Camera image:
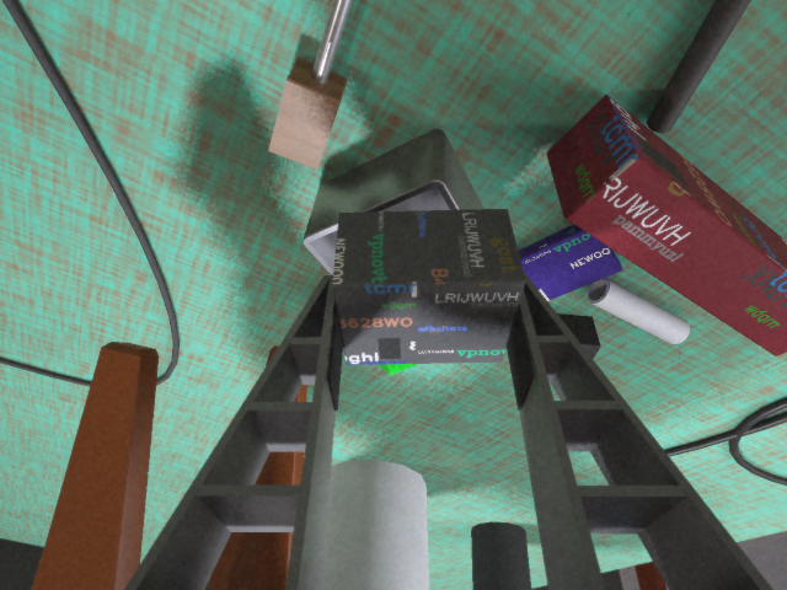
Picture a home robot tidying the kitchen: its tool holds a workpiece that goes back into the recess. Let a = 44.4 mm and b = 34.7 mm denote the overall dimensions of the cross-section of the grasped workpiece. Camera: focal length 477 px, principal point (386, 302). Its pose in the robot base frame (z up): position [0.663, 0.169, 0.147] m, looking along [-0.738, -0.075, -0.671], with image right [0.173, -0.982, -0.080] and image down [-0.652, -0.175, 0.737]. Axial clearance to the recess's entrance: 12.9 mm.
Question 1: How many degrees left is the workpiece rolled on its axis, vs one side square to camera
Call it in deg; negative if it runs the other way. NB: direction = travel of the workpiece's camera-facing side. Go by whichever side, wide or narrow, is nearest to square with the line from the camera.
-4

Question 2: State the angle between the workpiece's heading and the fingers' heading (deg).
1 degree

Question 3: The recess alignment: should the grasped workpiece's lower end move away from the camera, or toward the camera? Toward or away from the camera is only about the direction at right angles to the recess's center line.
Away

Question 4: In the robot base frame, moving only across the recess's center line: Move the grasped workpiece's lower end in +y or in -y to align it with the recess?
+y

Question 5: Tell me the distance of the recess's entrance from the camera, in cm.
15.8 cm

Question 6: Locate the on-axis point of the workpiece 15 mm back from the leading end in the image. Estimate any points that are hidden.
(423, 295)

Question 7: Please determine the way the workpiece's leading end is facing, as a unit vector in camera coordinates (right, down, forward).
[0.00, -0.77, 0.64]

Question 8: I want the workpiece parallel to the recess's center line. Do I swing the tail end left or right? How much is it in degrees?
Left, 5 degrees

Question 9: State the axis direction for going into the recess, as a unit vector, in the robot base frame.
[0.00, 0.00, -1.00]

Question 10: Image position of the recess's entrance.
(397, 256)

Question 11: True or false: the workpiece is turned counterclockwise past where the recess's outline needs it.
False

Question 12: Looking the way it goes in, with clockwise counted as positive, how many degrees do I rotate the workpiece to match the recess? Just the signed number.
-29

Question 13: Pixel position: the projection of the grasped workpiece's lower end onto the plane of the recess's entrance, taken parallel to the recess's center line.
(422, 228)

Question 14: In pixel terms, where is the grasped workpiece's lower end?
(421, 256)

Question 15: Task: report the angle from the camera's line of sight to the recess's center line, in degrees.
42 degrees
